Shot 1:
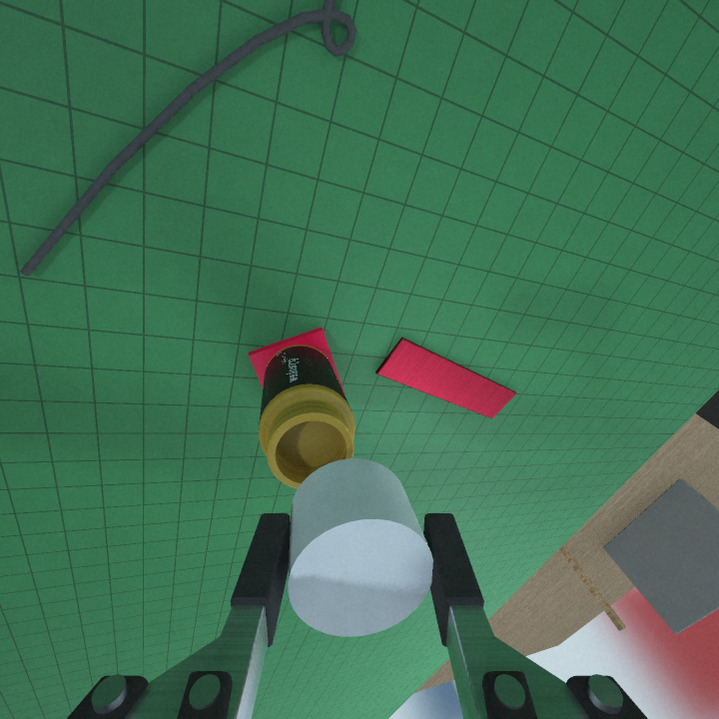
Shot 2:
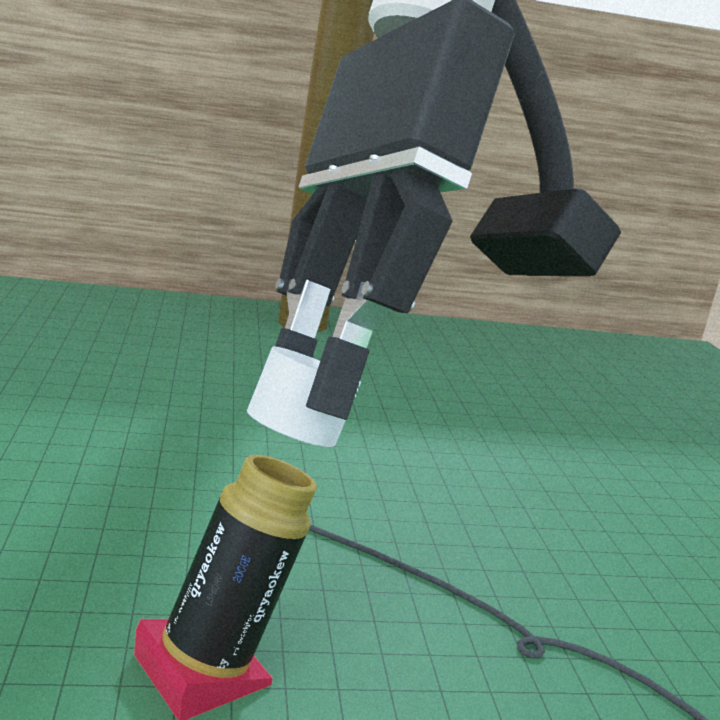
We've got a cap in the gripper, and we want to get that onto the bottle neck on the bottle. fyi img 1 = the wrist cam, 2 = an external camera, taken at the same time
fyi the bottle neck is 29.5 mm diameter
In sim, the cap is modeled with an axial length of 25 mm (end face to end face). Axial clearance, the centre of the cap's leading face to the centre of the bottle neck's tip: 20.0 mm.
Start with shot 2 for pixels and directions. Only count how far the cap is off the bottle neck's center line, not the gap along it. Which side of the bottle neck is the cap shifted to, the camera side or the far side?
The camera side, 11.8 mm.

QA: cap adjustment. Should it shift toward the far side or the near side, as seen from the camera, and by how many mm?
Far side, 11.8 mm

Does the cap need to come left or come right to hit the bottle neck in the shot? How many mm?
Right, 3.4 mm

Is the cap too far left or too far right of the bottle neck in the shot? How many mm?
Left, 3.4 mm

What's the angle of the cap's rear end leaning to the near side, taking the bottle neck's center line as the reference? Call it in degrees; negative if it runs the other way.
-3.0

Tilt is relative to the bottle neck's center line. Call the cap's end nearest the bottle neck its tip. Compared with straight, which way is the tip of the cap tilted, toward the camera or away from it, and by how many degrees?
Toward the camera, 3.0°
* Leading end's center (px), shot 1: (349, 509)
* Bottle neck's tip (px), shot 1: (311, 453)
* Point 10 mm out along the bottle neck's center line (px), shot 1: (314, 470)
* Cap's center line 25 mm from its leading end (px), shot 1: (362, 580)
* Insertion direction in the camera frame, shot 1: [-0.20, -0.29, 0.94]
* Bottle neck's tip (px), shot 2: (282, 471)
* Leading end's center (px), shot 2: (291, 427)
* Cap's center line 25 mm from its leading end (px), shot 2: (316, 364)
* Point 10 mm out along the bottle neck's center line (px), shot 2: (292, 448)
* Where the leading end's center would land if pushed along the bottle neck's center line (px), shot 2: (270, 476)
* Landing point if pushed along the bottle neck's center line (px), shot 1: (339, 470)
